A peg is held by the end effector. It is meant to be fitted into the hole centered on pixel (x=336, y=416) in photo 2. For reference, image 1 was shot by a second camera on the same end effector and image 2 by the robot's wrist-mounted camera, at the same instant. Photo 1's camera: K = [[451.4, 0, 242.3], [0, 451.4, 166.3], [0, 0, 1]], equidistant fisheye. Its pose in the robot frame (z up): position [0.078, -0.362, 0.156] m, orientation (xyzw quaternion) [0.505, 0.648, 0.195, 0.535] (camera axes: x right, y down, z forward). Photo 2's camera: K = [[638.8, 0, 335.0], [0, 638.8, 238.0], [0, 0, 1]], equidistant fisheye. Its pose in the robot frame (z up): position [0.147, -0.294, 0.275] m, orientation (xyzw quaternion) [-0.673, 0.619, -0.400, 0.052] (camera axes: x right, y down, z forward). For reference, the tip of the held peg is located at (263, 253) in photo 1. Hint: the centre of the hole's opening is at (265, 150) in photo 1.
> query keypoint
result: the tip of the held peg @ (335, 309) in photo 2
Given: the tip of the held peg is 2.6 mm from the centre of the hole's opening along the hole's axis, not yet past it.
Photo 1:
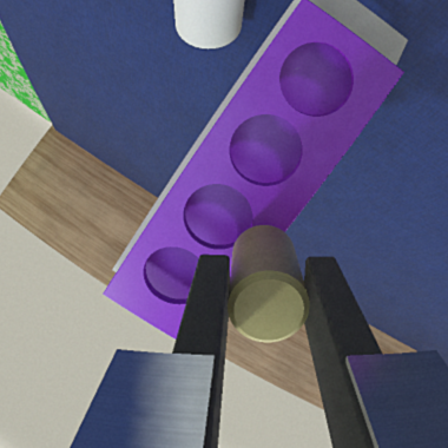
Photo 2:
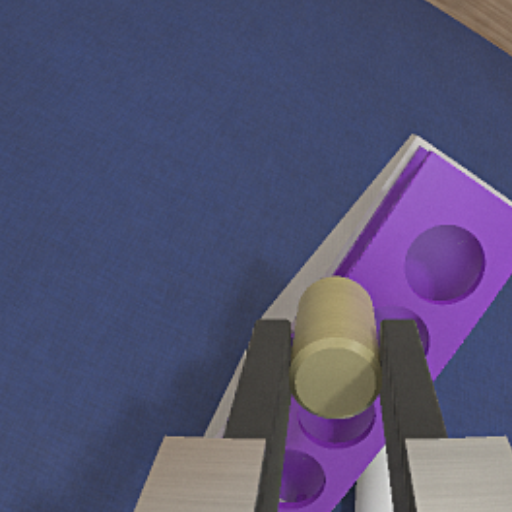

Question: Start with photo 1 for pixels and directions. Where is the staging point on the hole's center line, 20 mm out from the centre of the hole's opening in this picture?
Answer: (266, 162)

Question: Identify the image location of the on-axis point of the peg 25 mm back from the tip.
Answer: (265, 277)

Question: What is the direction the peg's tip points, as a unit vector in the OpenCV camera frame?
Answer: [0.01, -0.17, 0.99]

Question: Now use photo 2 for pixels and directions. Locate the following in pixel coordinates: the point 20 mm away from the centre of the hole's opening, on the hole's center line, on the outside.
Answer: (339, 443)

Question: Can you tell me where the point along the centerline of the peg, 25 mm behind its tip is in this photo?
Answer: (335, 341)

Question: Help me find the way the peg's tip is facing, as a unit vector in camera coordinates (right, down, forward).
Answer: [0.00, -0.28, 0.96]

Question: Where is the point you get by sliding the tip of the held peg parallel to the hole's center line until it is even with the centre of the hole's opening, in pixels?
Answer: (335, 307)

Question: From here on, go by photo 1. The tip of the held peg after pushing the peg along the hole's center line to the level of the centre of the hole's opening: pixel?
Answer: (263, 250)

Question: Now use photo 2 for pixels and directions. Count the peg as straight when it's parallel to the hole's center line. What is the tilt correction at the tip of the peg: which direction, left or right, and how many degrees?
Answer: Left, 2°

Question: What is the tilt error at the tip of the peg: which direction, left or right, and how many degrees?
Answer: Right, 2°

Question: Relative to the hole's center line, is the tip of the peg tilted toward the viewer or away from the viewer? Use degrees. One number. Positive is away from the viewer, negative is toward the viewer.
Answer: -4

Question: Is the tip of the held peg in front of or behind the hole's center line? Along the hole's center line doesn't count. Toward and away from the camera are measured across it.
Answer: in front

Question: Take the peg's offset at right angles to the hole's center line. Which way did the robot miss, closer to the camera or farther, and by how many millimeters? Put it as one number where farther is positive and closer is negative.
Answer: -42.4 mm

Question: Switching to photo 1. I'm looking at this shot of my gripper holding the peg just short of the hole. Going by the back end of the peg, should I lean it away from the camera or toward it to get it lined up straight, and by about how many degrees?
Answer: Away from the camera, 4°

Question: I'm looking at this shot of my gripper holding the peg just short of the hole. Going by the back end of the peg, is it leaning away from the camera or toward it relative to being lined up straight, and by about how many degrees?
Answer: Toward the camera, 4°

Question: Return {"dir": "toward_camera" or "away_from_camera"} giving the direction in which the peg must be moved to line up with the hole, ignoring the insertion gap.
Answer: {"dir": "toward_camera"}

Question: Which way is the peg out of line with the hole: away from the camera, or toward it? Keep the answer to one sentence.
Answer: It is out of line away from the camera.
